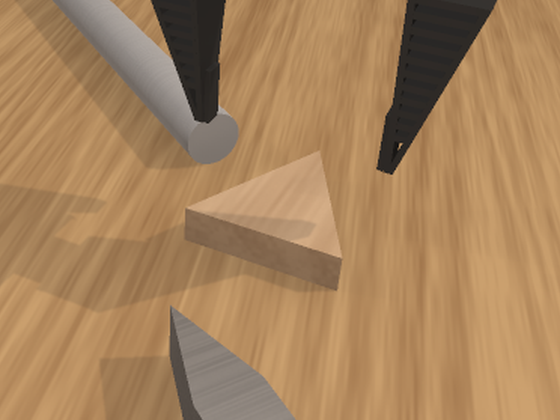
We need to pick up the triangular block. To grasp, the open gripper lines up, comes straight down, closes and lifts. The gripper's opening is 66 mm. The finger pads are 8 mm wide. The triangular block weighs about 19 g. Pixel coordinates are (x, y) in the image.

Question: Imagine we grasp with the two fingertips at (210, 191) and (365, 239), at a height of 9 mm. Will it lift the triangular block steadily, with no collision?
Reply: Yes.
